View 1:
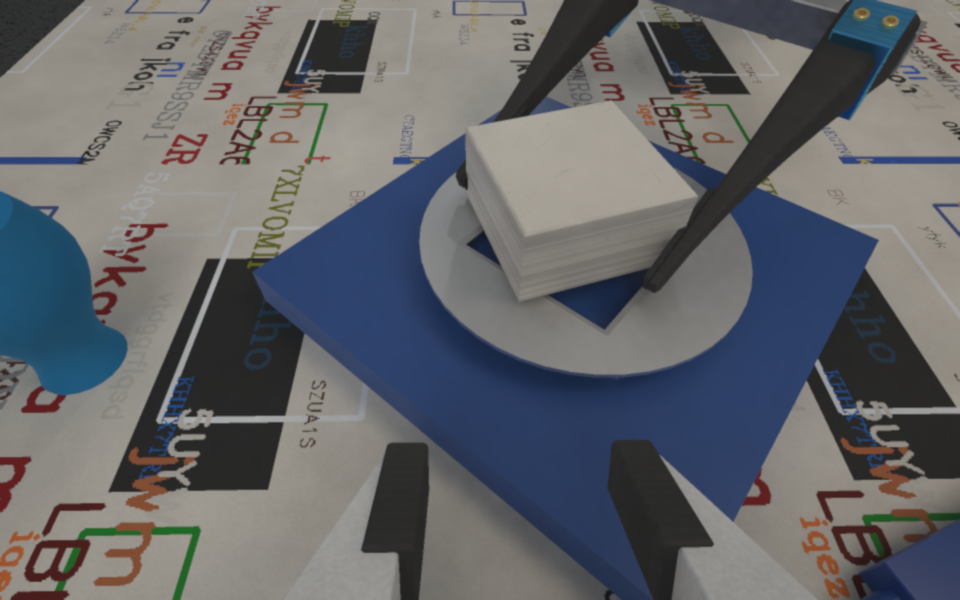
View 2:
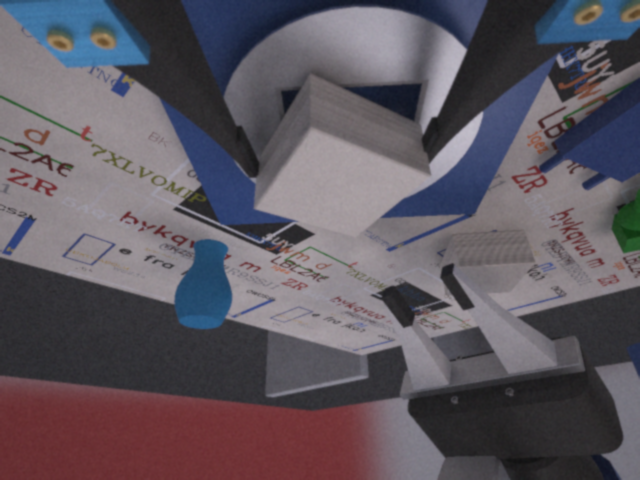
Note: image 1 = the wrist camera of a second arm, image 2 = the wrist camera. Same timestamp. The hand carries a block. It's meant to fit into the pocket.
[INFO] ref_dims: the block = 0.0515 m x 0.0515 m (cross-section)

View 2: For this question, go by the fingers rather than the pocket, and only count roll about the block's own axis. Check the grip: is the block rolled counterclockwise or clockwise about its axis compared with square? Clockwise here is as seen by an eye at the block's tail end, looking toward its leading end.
clockwise
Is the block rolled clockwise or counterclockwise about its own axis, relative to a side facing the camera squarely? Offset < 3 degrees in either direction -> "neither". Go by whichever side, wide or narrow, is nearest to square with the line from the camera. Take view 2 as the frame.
clockwise
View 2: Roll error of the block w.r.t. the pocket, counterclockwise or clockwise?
clockwise
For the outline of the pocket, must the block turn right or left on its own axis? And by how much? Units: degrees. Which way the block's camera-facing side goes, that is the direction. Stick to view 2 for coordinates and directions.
31.5 degrees left
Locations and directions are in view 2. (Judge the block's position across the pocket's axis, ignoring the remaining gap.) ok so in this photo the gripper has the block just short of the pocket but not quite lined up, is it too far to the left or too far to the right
too far to the left
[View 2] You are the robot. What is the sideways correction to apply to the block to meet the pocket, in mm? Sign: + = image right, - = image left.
+6 mm
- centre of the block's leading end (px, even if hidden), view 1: (562, 227)
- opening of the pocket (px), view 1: (578, 237)
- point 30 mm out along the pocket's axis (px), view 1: (595, 161)
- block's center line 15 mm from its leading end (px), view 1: (568, 192)
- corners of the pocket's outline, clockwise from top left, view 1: (465, 242), (558, 167), (688, 231), (605, 328)
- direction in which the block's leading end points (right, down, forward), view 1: [0.00, 0.63, 0.78]
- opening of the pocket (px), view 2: (349, 140)
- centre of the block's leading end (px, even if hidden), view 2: (335, 142)
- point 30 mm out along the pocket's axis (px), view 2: (354, 195)
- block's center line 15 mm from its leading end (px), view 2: (336, 169)
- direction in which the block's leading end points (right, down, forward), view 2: [-0.02, -0.86, 0.50]
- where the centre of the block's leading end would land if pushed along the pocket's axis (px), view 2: (335, 141)
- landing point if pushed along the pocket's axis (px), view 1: (562, 229)
